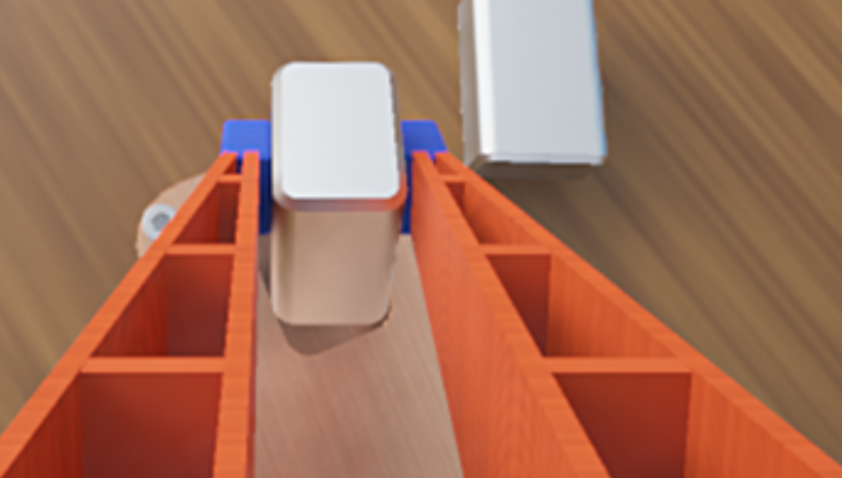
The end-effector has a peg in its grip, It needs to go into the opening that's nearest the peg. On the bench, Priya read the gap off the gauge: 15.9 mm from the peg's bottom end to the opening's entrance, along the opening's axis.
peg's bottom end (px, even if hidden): [328, 255]
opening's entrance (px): [318, 268]
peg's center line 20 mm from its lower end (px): [333, 183]
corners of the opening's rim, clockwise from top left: [238, 218], [339, 178], [399, 319], [295, 363]
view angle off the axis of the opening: 9 degrees
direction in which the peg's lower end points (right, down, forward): [0.00, 0.67, 0.74]
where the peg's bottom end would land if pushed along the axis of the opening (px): [318, 269]
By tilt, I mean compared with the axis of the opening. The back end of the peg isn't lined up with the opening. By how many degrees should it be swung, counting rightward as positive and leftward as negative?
+3°
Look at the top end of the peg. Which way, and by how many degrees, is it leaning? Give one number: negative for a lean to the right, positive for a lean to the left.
+3°
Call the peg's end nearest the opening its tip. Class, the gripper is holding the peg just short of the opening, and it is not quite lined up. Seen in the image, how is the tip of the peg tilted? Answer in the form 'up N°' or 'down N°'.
down 20°
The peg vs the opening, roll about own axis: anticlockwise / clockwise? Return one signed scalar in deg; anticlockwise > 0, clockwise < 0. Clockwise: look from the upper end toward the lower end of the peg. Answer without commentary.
-22
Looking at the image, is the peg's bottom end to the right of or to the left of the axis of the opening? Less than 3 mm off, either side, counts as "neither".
neither
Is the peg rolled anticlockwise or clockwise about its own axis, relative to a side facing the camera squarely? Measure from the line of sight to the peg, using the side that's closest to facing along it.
anticlockwise
